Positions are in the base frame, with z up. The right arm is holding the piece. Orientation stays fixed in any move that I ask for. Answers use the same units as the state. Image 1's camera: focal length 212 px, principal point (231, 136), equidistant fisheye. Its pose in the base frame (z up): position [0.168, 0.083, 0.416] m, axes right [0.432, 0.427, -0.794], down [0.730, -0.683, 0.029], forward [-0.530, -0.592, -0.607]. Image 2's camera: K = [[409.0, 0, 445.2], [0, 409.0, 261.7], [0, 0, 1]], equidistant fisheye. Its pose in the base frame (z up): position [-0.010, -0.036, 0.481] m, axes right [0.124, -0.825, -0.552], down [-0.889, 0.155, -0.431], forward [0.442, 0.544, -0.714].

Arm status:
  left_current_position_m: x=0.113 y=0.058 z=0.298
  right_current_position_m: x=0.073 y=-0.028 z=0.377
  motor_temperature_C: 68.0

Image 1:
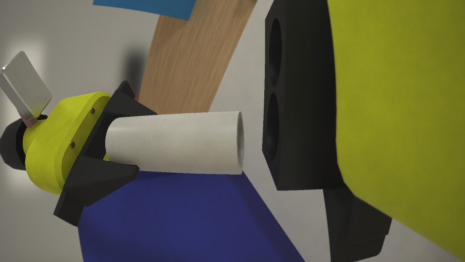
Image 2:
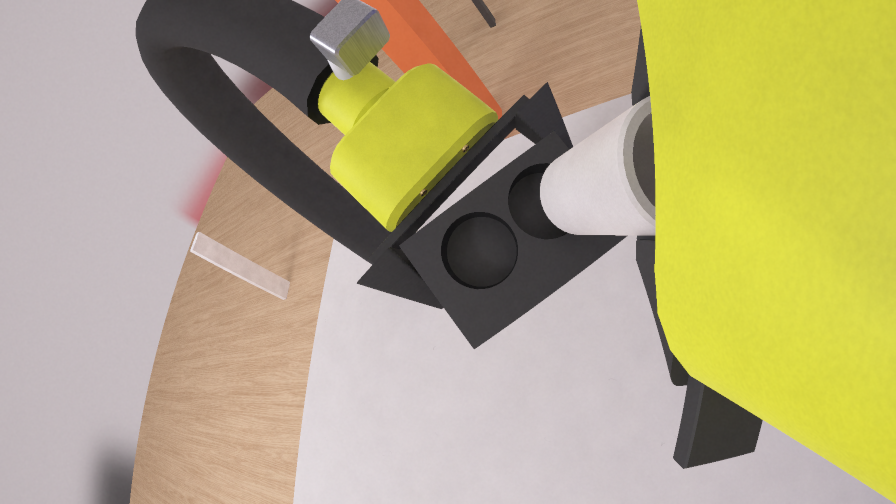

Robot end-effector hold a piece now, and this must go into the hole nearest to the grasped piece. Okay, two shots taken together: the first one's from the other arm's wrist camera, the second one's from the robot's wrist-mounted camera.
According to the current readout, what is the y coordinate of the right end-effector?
-0.028
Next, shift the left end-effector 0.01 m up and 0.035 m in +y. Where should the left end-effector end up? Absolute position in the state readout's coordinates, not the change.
x=0.113 y=0.093 z=0.308
